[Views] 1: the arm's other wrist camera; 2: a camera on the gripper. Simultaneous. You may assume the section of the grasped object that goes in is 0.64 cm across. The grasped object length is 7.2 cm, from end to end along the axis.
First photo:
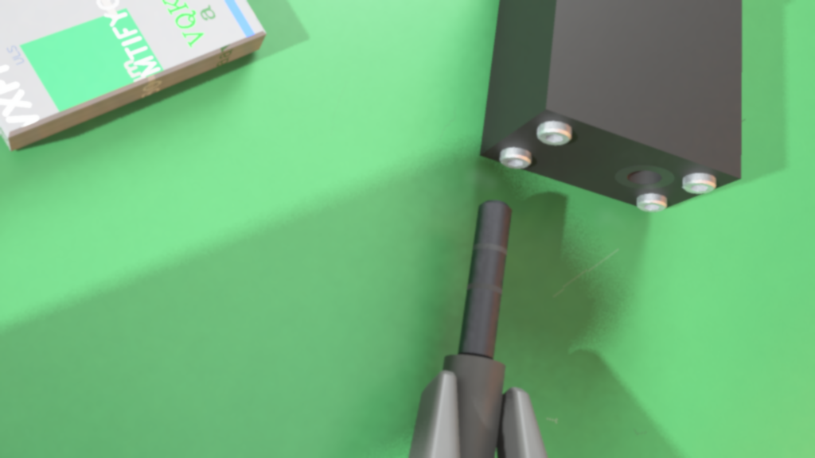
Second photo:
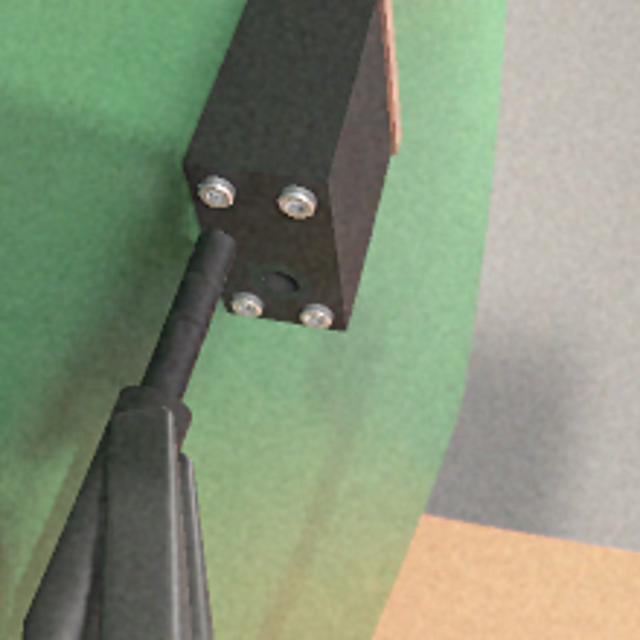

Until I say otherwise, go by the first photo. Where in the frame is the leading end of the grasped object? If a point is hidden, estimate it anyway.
[495, 204]

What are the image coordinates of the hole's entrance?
[644, 177]

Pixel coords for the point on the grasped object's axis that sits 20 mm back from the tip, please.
[482, 306]

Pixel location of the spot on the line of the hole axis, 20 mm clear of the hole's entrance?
[639, 270]

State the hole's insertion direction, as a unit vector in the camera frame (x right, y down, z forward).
[0.15, -0.94, 0.32]

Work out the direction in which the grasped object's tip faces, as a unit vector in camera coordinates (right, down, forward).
[0.16, -0.93, 0.33]

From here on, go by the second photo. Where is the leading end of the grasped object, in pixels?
[219, 238]

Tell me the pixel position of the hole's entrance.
[281, 282]

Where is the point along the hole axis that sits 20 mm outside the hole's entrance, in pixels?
[251, 374]

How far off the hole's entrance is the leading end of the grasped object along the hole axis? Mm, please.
14.5 mm

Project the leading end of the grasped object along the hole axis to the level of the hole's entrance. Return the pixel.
[244, 168]

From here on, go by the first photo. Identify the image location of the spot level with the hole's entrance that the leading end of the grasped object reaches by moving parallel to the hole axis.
[503, 135]

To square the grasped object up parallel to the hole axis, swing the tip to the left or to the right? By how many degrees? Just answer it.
1° left

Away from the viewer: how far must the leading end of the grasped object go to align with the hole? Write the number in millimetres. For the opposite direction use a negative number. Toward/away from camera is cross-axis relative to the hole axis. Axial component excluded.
15.4

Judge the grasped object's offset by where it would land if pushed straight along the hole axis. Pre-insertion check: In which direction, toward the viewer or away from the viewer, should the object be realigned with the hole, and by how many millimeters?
Away from the viewer, 15.4 mm
